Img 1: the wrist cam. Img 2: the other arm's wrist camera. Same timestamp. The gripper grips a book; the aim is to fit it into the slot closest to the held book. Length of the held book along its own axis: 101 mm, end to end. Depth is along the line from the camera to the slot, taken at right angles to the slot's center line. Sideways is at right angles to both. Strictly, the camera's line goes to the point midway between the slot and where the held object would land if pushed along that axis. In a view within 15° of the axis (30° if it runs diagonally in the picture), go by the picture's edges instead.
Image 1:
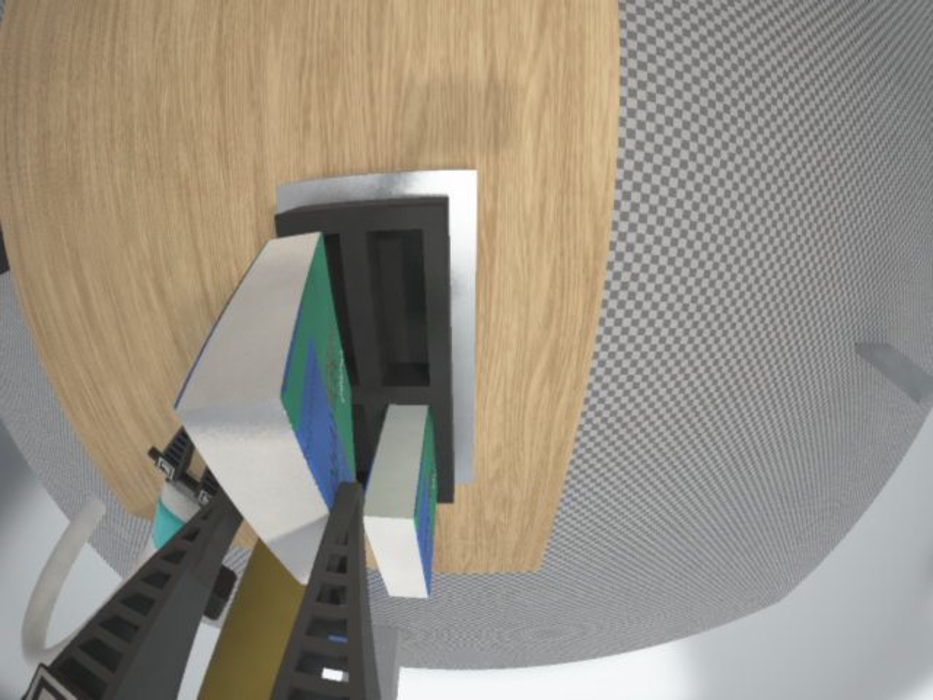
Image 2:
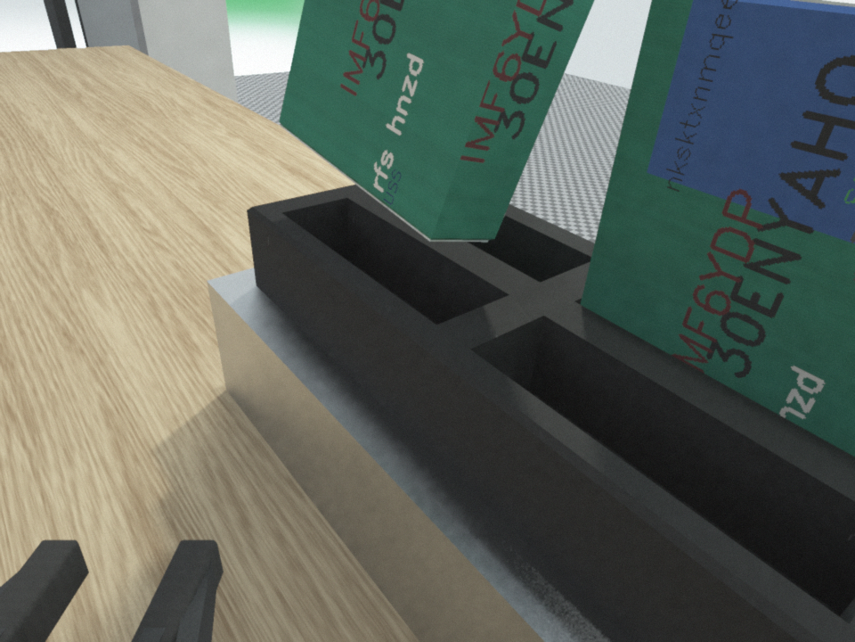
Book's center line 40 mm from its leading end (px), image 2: x=418, y=37
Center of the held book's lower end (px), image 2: x=375, y=179
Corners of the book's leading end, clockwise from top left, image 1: x=269, y=241, x=320, y=233, x=348, y=386, x=307, y=392
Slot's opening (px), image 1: x=324, y=316
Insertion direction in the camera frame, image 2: [-0.05, 0.83, 0.55]
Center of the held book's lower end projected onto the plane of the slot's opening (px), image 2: x=375, y=241
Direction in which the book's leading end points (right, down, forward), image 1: [-0.27, -0.55, 0.79]
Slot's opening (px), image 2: x=383, y=249
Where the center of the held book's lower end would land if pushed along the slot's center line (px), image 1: x=325, y=304
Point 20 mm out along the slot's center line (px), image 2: x=384, y=187
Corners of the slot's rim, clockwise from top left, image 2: x=281, y=212, x=347, y=197, x=509, y=294, x=436, y=325
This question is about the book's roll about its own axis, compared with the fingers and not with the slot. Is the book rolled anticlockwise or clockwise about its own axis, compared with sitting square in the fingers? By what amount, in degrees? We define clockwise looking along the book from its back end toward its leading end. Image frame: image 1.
Clockwise, 1 degree
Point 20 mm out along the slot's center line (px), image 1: x=310, y=333
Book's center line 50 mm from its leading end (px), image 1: x=300, y=393
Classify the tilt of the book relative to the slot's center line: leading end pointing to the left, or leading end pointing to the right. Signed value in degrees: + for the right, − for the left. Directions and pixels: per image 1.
-15
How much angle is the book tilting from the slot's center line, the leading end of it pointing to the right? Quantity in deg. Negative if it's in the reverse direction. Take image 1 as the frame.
-15
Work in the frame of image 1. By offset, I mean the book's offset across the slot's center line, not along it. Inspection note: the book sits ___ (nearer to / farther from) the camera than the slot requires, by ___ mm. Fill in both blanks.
Nearer to, 5.1 mm
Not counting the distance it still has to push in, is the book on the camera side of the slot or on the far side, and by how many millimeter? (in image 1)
On the camera side, 5.1 mm.
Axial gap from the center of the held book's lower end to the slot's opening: 20.0 mm
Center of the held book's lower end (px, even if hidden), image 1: x=310, y=321
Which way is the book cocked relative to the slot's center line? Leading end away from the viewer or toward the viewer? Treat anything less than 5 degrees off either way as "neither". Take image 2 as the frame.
neither
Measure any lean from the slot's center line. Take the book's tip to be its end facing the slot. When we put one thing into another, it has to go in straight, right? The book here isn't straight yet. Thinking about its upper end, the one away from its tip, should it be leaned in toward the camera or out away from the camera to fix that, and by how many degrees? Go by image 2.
In toward the camera, 4 degrees.
